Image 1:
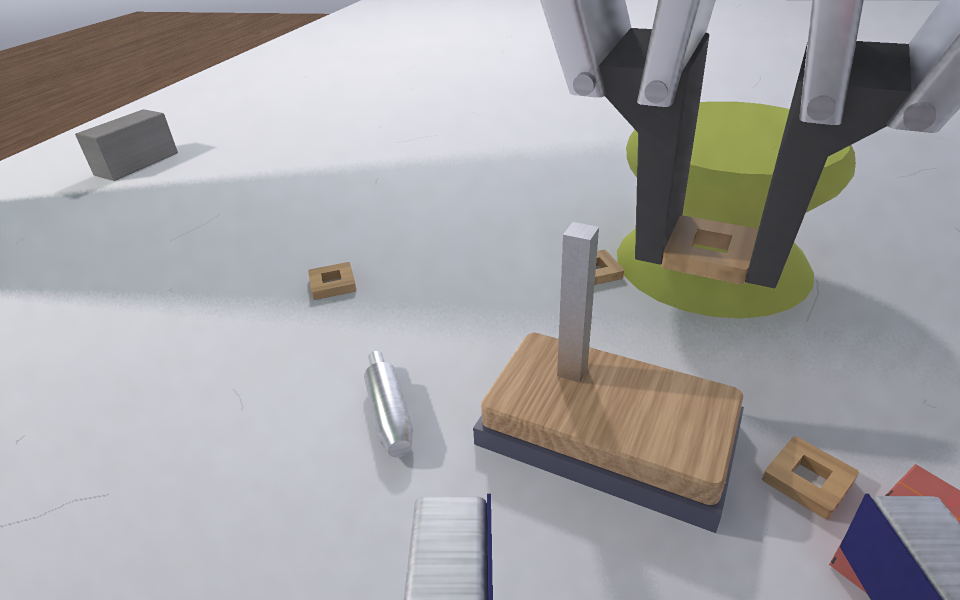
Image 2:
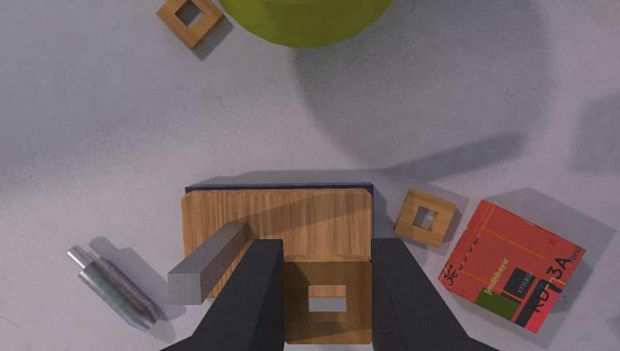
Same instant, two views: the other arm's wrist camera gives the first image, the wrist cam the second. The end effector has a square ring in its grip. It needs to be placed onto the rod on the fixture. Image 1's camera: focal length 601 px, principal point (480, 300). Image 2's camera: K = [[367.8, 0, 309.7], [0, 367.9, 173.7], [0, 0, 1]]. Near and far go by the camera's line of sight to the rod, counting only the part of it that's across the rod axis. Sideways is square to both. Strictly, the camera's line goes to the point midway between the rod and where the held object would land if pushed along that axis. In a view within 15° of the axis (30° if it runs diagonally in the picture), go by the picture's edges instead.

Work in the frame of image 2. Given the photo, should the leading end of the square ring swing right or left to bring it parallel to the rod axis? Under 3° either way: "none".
none
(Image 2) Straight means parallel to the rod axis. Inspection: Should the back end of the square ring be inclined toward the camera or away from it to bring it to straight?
The back end should be inclined 2° toward the camera.
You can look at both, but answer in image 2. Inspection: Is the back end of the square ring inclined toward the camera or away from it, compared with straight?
The back end is inclined 2° away from the camera.
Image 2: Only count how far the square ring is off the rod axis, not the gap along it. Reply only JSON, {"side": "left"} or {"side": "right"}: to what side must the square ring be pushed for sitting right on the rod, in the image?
{"side": "left"}
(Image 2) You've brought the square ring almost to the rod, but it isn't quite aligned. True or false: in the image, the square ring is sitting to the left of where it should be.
False
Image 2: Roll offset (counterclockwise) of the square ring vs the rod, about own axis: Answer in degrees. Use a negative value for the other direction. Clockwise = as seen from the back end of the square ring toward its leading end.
0
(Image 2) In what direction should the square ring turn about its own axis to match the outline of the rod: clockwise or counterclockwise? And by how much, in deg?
0°
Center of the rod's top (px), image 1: (581, 230)
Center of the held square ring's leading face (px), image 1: (708, 255)
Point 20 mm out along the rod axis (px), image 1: (585, 162)
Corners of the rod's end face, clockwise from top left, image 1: (572, 221), (599, 226), (590, 240), (563, 234)
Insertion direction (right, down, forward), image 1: [0.04, 0.81, 0.59]
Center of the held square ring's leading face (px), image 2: (327, 294)
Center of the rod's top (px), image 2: (184, 289)
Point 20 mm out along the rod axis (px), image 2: (143, 333)
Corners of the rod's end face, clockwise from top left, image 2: (167, 273), (199, 273), (201, 304), (169, 304)
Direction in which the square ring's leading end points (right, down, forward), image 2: [0.04, -0.14, 0.99]
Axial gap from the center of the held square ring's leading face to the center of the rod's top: 0.5 mm
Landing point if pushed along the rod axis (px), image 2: (327, 293)
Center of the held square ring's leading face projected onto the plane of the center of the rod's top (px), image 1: (708, 257)
